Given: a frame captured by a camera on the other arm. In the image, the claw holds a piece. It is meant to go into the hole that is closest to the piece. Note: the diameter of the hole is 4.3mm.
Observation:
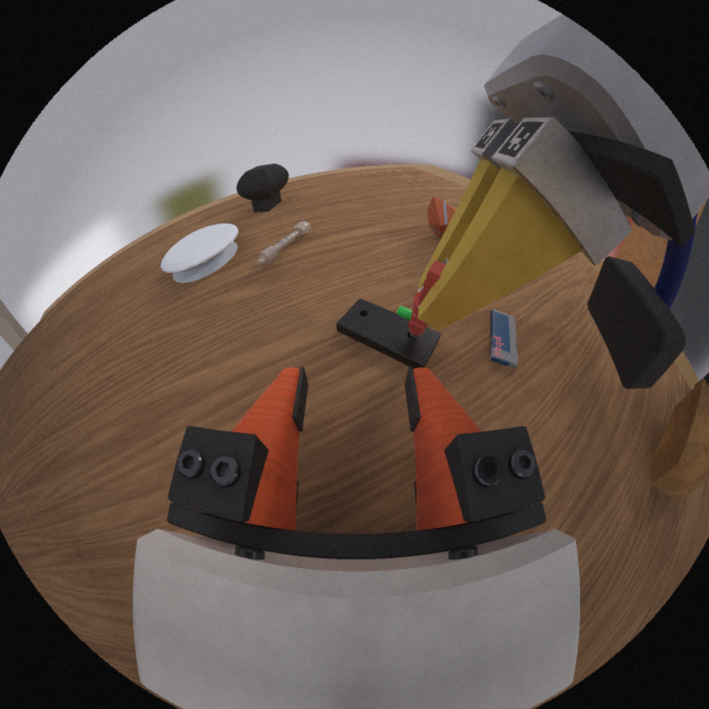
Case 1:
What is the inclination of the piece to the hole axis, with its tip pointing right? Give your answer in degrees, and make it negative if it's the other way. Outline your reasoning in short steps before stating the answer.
Tip at (414, 334)
30 mm back along its center line: (429, 293)
If it were straight, that would be at (427, 284)
The difference has a component of 3.5 px right
At about 2.65 px/mm, that's 3.5 / 2.65 = 1.3 mm
Its upper end leans asin(1.3 / 30) = 2° that way, so its tip points left
Final answer: -2
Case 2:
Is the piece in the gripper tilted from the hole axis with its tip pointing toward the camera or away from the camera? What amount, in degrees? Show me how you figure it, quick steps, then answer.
Tip at (414, 334)
30 mm back along its center line: (429, 293)
If it were straight, that would be at (427, 284)
The difference has a component of 7.1 px toward the camera
At about 1.58 px/mm, that's 7.1 / 1.58 = 4.5 mm
Its upper end leans asin(4.5 / 30) = 9° that way, so its tip points away from the camera
Final answer: 9° away
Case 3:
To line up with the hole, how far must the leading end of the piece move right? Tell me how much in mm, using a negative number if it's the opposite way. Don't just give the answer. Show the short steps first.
Tip at (414, 334), hole at (411, 335)
Gap along the axis ≈ 0.4 mm
Pushed straight in, it lands at (414, 335)
Its miss has a component of 3.0 px right
Scale that way ≈ 2.12 px/mm
Offset = 3.0 / 2.12 = 1.4 mm
Final answer: -1.4
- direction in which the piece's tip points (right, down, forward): [0.01, 0.45, 0.89]
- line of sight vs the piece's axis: 33°
